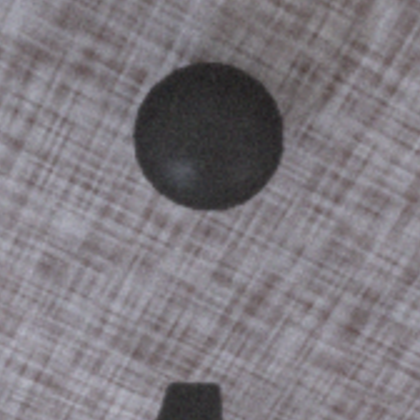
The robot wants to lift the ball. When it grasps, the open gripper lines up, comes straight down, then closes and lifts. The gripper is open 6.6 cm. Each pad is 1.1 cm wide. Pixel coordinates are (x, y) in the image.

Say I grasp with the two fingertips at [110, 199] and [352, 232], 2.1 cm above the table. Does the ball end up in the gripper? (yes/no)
no
